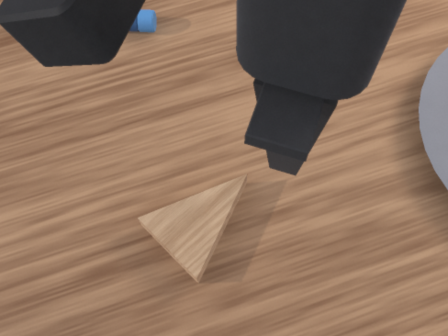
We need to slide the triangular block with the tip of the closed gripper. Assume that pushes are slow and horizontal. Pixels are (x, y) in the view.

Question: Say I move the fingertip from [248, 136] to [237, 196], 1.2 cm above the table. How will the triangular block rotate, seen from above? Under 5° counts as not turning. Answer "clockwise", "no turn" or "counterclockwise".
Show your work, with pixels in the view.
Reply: In the view, it goes mostly down.
The center of mass is at [195, 225].
The push's line passes right of the center of mass.
Pushing down, right of the center of mass, turns it clockwise.
Answer: clockwise
